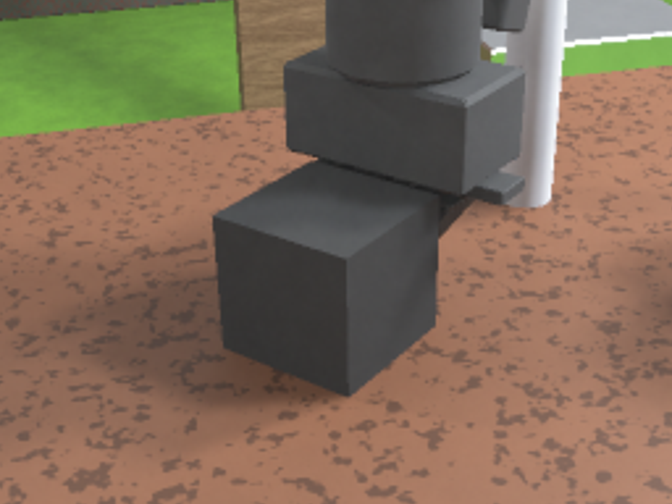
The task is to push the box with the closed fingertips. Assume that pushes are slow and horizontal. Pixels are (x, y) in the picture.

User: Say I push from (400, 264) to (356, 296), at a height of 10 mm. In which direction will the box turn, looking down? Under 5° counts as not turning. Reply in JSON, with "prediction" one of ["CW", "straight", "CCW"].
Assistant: {"prediction": "straight"}

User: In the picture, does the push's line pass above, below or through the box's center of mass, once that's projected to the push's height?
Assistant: Through it

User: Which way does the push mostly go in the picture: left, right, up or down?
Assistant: left
